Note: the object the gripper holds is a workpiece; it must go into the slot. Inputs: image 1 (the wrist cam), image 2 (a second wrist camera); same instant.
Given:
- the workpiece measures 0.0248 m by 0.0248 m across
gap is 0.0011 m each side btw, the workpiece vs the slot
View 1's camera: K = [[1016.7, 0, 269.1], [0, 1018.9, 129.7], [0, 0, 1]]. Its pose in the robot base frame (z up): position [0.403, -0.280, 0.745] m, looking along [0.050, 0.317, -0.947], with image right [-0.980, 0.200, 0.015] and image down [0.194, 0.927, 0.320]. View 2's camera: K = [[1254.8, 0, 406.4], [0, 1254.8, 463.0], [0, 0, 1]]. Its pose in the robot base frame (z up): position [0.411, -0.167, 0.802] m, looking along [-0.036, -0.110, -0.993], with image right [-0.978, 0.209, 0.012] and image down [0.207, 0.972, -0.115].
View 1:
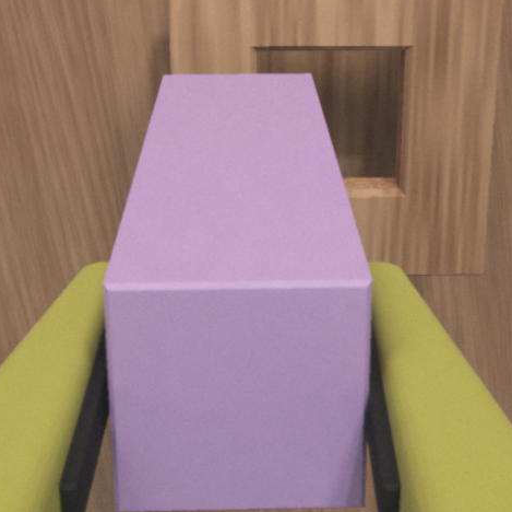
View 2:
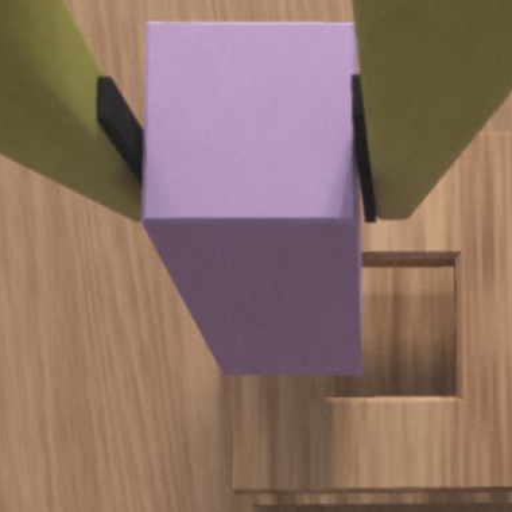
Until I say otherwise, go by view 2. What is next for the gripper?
Move the workpiece 16.8 mm right. Then slide it straight in.
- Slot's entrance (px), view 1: (330, 123)
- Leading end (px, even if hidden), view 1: (238, 143)
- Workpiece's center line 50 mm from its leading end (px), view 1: (238, 264)
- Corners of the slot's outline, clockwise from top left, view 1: (256, 52), (406, 52), (400, 191), (257, 192)
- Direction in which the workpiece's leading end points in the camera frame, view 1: [-0.03, -0.29, 0.96]
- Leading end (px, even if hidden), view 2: (293, 308)
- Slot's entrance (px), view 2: (386, 326)
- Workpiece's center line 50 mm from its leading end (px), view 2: (271, 213)
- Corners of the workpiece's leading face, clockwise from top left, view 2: (227, 245), (358, 245), (359, 372), (226, 373)
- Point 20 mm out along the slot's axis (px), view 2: (385, 300)
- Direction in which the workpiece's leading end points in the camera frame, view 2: [-0.03, 0.15, 0.99]
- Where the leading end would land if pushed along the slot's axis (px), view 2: (298, 324)
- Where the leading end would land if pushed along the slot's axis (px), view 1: (239, 121)

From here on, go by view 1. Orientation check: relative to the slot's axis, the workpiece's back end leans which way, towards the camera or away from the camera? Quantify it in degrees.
Towards, 1.8°

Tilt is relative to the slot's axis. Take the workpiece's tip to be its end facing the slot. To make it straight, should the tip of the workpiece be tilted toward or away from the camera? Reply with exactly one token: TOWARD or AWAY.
TOWARD
